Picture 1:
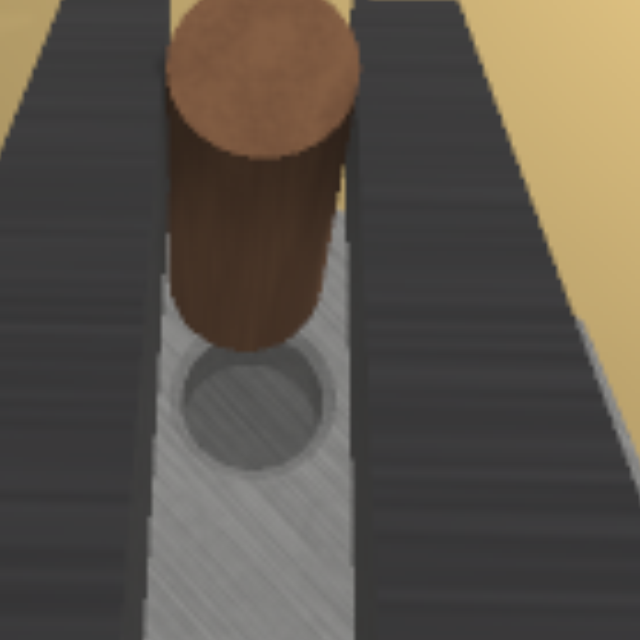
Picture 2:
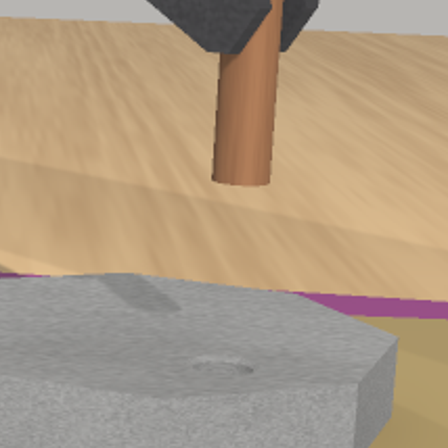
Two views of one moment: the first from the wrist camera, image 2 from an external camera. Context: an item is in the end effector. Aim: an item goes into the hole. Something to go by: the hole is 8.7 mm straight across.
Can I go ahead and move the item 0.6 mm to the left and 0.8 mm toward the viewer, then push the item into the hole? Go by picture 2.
Yes. It's already straight, so go ahead.
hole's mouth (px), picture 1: (252, 398)
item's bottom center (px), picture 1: (245, 277)
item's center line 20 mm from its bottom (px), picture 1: (256, 152)
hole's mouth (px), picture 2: (223, 364)
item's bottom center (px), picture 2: (240, 181)
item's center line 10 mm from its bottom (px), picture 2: (245, 109)
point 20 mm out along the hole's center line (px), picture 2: (233, 224)
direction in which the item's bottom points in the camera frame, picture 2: [-0.05, 0.98, 0.21]
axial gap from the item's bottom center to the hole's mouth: 26.0 mm
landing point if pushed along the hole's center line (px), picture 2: (228, 363)
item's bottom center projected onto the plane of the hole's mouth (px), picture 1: (235, 397)
